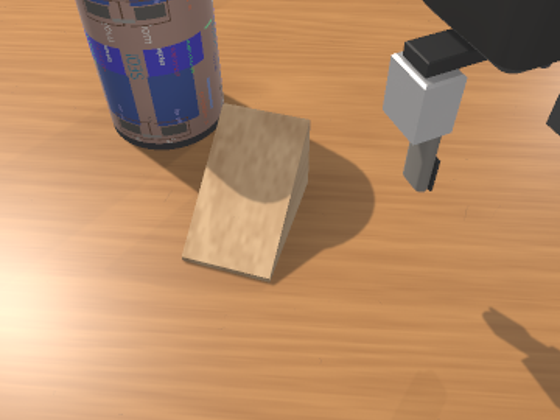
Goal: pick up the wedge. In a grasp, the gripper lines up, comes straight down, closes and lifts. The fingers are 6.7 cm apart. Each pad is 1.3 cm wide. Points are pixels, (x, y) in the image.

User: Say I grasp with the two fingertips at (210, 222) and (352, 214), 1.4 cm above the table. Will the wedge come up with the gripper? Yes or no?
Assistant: No
